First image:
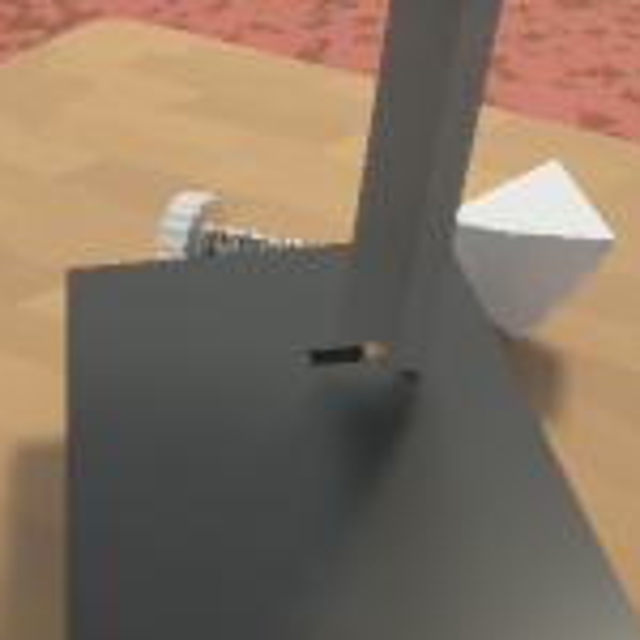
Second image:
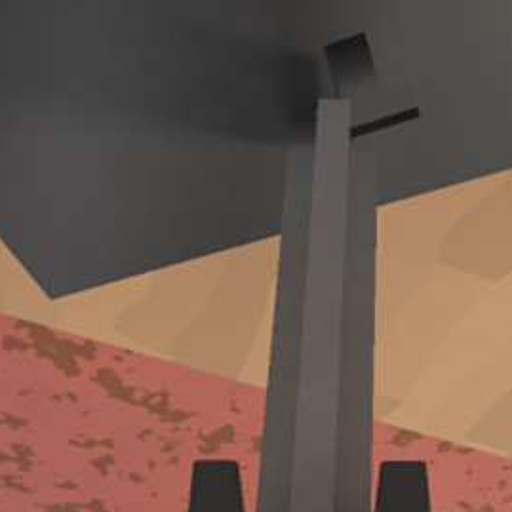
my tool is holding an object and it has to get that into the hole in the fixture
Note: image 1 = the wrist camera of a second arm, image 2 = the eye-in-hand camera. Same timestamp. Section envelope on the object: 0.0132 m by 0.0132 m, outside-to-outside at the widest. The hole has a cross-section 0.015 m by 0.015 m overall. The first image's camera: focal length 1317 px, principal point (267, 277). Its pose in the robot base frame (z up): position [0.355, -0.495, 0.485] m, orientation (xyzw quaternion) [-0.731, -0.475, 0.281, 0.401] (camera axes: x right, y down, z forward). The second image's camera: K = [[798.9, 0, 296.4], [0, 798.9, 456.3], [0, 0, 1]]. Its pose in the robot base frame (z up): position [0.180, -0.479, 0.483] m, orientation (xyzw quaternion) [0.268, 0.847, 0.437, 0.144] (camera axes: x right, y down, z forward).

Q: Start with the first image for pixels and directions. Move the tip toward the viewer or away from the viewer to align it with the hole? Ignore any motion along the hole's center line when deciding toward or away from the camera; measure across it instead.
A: Away

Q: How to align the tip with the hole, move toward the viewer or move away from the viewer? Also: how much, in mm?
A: Away, 4.0 mm

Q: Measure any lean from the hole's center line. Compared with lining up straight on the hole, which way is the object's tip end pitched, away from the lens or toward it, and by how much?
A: Away from the lens, 4°

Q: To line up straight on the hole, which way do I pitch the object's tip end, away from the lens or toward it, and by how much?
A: Toward the lens, 4°

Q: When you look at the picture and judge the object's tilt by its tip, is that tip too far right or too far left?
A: The tip is too far left.

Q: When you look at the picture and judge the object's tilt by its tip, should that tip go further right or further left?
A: The tip should go further right.

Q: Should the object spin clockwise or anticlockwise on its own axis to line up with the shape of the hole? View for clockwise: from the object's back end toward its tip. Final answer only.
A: Anticlockwise

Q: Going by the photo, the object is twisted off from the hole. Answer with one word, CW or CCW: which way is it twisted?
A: CW

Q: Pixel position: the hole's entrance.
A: (361, 357)

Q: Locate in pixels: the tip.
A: (384, 336)

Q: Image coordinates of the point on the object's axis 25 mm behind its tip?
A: (411, 188)

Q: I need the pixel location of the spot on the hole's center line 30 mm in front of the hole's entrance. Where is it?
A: (362, 177)

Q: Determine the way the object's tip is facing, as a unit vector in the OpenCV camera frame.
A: [-0.09, 0.81, 0.58]

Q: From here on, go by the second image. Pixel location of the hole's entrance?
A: (358, 87)

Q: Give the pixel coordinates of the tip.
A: (333, 138)

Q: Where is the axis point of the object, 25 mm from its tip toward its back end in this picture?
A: (326, 273)

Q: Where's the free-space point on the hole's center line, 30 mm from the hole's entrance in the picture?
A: (366, 221)

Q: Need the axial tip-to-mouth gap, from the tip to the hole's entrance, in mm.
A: 6.6 mm

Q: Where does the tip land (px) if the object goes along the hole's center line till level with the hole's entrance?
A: (333, 112)

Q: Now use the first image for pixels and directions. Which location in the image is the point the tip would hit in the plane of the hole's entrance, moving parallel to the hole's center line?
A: (383, 373)
